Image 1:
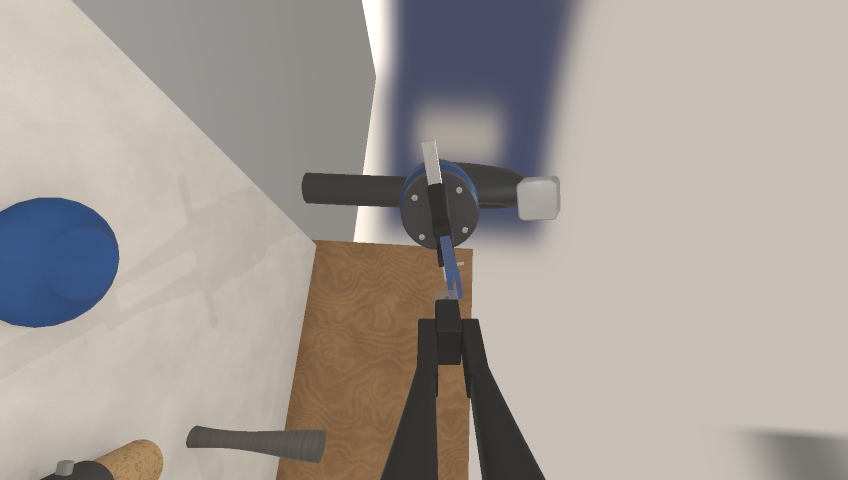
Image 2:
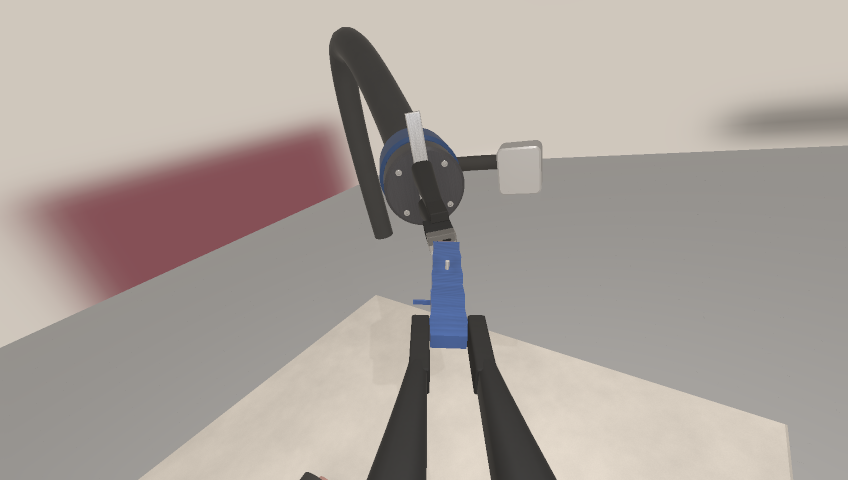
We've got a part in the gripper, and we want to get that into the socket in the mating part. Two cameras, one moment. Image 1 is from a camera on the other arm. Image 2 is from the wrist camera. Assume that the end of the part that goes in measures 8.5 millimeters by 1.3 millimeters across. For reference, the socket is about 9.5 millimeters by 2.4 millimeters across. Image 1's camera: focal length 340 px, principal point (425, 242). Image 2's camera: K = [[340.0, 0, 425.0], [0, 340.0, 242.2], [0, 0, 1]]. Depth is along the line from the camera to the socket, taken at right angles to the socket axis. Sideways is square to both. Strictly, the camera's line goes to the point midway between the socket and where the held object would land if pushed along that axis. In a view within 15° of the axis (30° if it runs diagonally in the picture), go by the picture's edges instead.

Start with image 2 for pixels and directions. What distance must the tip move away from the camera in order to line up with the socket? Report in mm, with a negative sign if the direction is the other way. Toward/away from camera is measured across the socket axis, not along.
4.5

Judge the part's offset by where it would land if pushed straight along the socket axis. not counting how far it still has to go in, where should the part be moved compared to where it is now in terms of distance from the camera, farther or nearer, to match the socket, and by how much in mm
farther, 4.5 mm

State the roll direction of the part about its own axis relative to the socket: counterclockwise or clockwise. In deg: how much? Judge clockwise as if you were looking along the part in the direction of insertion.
10° clockwise

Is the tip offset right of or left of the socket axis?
Right

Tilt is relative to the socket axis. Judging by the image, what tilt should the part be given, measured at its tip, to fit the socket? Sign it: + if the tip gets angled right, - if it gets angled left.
-9°

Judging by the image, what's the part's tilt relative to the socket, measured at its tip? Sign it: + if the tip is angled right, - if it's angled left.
9°

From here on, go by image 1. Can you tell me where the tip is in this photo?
(455, 290)

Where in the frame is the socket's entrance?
(445, 305)

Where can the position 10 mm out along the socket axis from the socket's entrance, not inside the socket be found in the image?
(444, 291)

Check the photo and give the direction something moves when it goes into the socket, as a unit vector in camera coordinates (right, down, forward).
[0.00, 0.45, -0.89]

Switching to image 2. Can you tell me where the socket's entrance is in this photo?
(442, 242)

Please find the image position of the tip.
(446, 241)

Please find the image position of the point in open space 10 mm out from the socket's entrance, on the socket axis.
(446, 250)

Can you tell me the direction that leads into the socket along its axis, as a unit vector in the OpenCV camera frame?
[-0.12, -0.44, 0.89]

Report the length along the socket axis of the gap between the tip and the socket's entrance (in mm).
9.6

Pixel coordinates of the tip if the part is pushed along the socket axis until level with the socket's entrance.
(442, 234)

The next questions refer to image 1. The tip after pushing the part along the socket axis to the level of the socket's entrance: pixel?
(457, 304)
